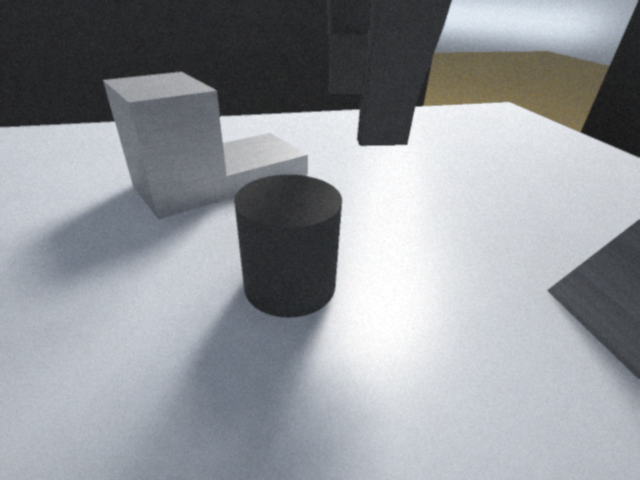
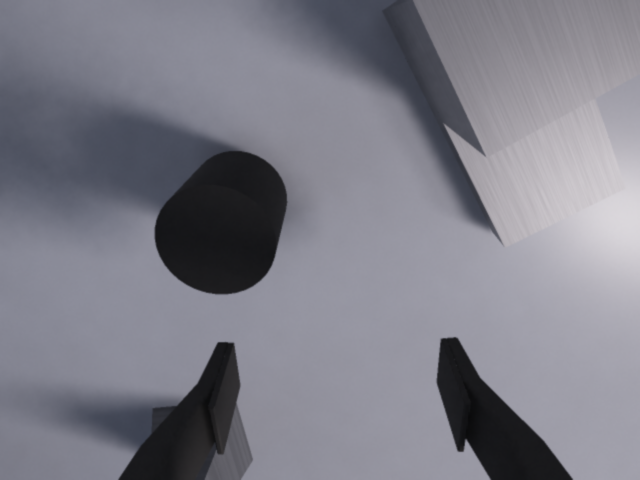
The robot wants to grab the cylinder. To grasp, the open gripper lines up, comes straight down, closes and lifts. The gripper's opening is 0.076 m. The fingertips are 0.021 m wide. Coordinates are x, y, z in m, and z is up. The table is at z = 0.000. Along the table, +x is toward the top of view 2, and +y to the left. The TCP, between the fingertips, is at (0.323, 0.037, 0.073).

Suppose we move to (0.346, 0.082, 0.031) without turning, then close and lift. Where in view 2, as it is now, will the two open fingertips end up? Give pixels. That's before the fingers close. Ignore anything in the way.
(150, 258) and (319, 253)

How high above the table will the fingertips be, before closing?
0.031 m

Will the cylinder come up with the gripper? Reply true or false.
true

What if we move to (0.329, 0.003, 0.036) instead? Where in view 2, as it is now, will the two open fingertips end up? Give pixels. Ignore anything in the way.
(326, 298) and (496, 294)
